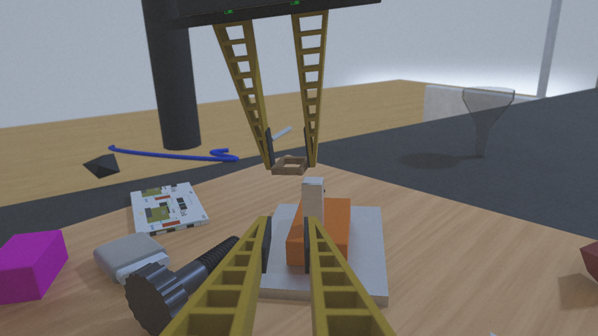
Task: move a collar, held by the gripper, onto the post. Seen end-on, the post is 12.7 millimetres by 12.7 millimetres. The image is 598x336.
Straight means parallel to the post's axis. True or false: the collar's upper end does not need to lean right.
false
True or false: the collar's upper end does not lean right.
true
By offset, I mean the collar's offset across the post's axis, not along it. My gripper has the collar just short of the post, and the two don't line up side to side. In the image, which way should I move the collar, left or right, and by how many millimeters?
Right, 12.7 mm
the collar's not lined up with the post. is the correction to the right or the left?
to the right
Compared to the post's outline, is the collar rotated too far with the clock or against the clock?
with
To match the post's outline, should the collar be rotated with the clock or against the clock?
against
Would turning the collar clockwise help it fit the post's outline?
No.
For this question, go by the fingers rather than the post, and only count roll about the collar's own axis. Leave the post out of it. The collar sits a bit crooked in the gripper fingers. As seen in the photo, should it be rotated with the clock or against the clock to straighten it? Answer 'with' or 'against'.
against
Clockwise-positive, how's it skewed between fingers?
+10°
